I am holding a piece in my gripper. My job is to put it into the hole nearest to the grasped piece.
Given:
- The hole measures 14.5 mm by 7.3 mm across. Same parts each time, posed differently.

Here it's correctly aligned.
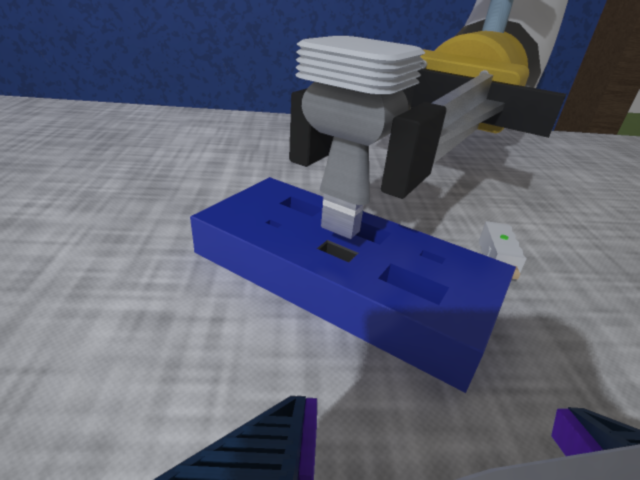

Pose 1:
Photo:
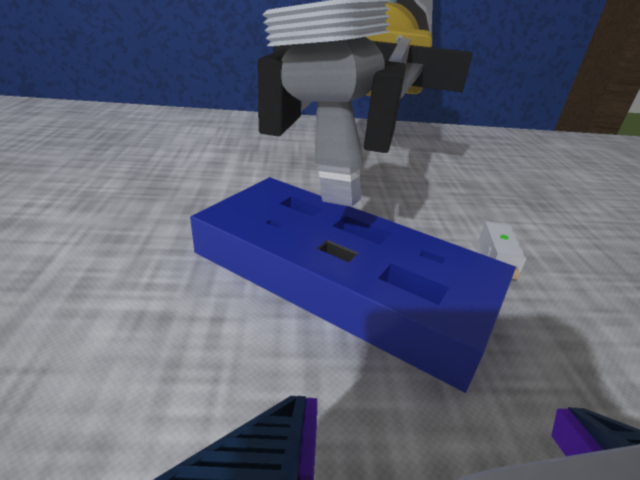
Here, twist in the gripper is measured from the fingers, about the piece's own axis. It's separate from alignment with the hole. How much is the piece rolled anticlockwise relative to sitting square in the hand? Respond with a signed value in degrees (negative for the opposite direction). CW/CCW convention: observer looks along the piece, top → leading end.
-21
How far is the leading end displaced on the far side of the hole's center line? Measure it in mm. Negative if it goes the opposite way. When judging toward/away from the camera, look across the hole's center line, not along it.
5

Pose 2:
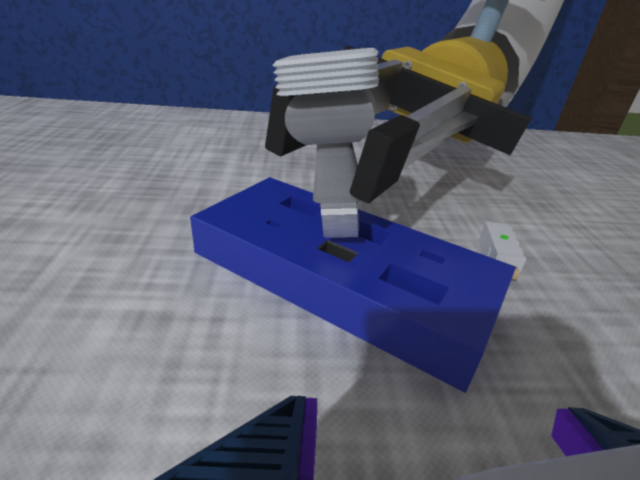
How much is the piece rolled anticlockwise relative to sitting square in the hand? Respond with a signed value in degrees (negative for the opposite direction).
25
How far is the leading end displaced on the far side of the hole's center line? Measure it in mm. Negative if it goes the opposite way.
3
